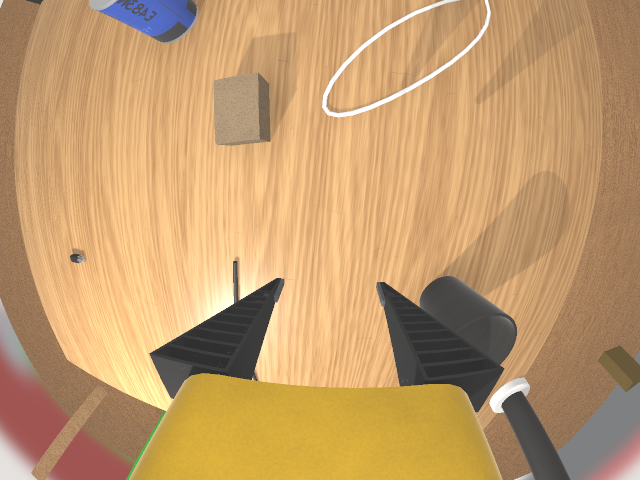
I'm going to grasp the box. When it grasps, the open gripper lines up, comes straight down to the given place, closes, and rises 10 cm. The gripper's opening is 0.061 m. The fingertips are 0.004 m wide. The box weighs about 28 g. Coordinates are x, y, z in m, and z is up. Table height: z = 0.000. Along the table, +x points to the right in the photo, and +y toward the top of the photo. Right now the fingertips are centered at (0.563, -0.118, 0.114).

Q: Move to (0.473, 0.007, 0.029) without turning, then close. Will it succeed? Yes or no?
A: Yes
